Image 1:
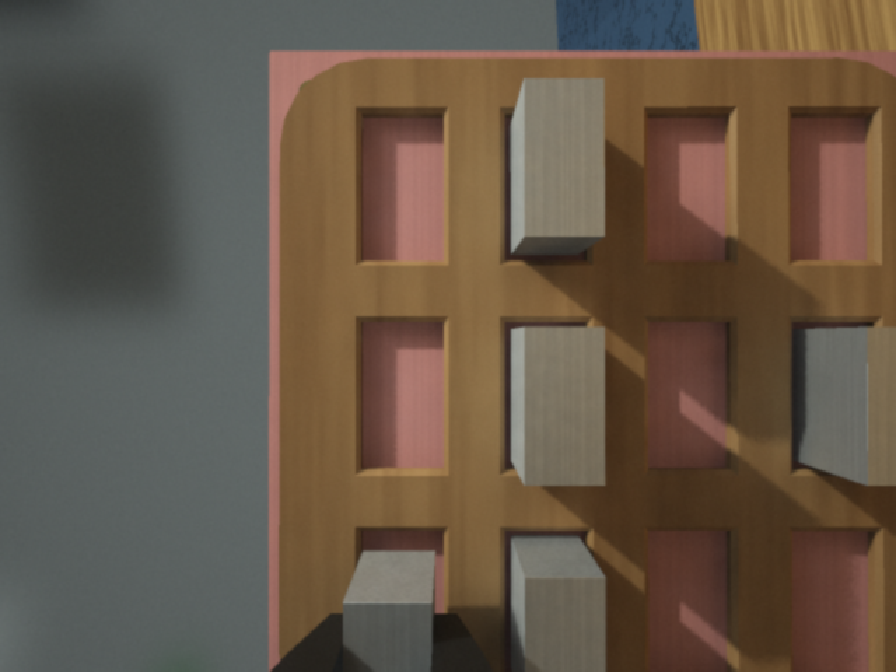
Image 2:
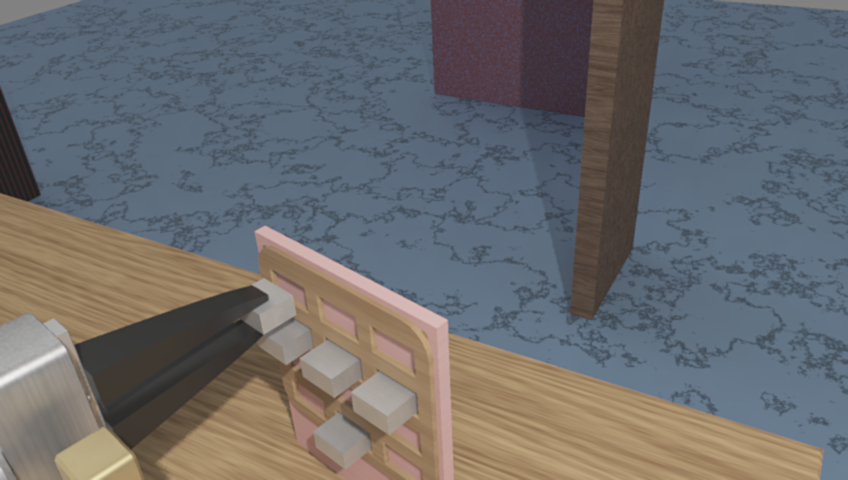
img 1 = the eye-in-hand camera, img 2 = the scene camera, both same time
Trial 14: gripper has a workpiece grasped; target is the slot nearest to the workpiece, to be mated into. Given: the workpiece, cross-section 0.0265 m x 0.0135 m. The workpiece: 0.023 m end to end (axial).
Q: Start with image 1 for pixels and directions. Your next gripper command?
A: It's lined up and straight, so push it straight in.
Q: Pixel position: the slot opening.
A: (401, 607)
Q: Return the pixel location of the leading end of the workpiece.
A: (399, 621)
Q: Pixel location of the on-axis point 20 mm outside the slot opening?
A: (392, 658)
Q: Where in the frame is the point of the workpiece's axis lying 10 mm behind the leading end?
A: (394, 648)
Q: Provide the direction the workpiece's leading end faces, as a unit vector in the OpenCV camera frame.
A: [0.00, 0.00, 1.00]
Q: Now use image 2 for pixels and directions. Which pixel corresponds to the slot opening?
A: (288, 291)
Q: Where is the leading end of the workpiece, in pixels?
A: (280, 296)
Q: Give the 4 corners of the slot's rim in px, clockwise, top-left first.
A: (270, 270), (303, 288), (307, 312), (275, 293)
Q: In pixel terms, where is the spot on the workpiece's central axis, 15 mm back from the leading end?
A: (258, 308)
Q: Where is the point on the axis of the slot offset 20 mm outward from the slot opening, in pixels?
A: (260, 307)
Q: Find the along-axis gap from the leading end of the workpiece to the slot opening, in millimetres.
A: 6.4
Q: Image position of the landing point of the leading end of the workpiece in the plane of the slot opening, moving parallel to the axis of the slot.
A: (288, 291)
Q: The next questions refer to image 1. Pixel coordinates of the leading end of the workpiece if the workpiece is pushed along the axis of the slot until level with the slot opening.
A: (401, 607)
